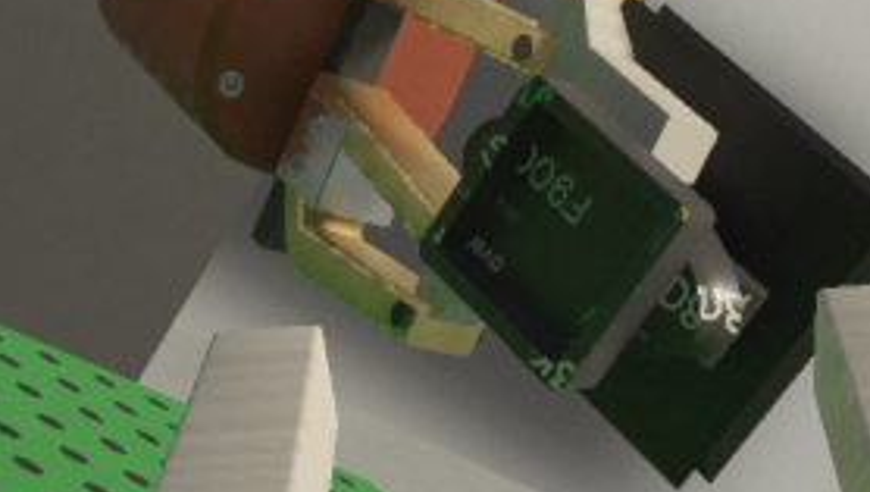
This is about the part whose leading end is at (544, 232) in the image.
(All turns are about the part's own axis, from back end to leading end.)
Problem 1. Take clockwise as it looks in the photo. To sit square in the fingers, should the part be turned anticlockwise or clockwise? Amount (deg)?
10.0° anticlockwise
